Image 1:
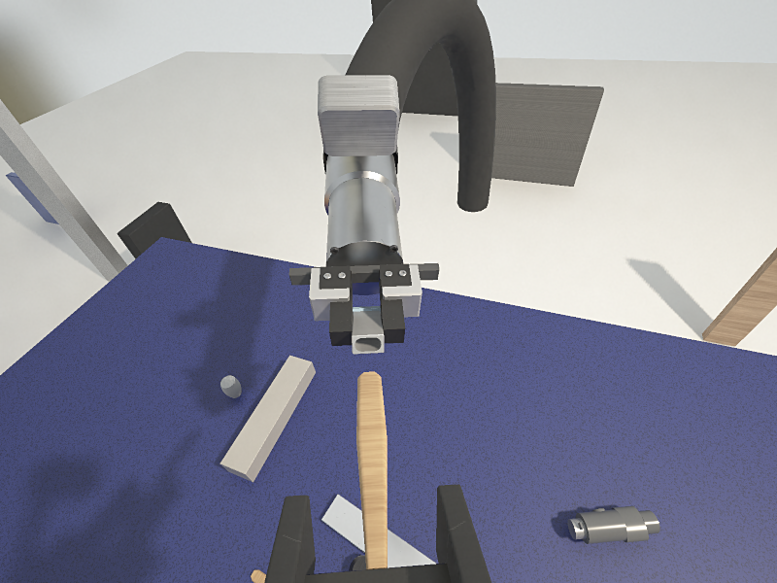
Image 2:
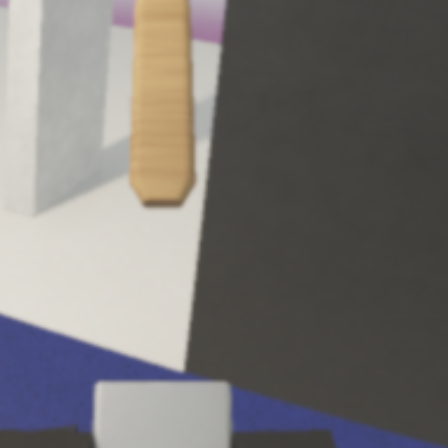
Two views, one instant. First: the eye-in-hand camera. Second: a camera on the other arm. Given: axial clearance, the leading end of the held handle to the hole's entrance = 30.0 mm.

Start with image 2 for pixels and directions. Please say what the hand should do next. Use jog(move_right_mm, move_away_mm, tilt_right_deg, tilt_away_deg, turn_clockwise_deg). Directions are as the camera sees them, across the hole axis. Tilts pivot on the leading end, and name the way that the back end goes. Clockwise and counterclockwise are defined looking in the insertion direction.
jog(0.0, 0.0, 0, 0, 0)
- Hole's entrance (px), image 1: (368,344)
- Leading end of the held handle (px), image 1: (369,374)
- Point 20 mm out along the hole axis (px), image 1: (368,363)
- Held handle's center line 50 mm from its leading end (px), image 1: (372,457)
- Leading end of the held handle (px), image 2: (162,204)
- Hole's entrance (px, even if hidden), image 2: (162,398)
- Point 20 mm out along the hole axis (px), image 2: (162,263)
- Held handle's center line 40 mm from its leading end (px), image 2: (162,18)
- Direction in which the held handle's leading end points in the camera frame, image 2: [0.00, 0.80, -0.60]
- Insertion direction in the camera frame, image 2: [0.00, 0.80, -0.60]
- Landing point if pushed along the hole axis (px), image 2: (162,398)
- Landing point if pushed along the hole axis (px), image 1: (368,344)
